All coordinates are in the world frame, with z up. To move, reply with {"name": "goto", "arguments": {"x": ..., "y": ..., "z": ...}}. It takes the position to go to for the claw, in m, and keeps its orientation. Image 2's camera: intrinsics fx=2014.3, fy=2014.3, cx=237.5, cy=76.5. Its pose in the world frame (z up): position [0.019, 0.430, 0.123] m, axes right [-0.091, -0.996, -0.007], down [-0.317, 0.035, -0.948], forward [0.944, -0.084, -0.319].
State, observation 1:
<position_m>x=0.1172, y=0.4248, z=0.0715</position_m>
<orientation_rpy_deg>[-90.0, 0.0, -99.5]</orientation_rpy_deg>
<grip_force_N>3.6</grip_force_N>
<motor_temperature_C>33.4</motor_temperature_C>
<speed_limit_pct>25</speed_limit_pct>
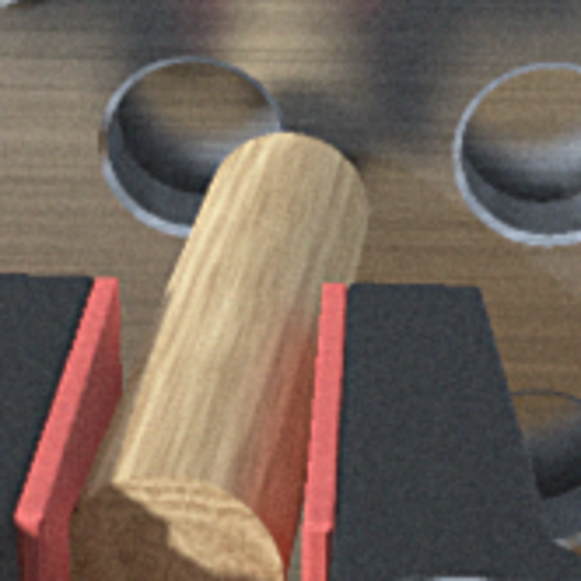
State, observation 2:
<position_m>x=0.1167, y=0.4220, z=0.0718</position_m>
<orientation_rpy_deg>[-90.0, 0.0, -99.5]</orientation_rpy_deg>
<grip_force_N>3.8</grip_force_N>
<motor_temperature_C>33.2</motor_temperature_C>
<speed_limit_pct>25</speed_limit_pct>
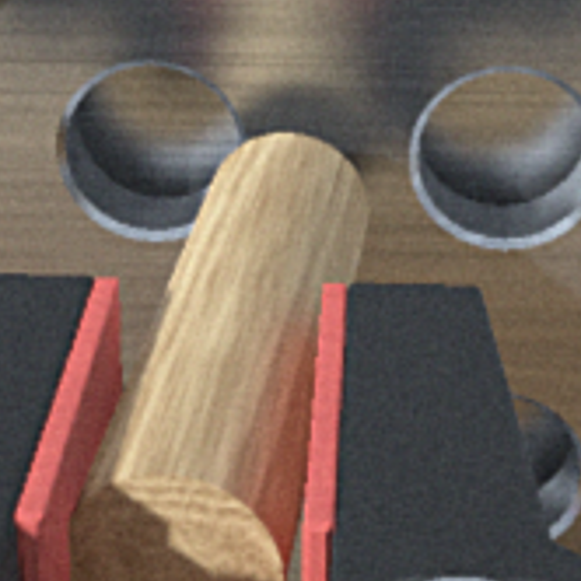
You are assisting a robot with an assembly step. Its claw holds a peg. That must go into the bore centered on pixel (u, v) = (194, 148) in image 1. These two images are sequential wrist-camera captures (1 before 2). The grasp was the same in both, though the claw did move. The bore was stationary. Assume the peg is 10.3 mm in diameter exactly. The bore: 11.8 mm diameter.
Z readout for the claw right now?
0.0718 m
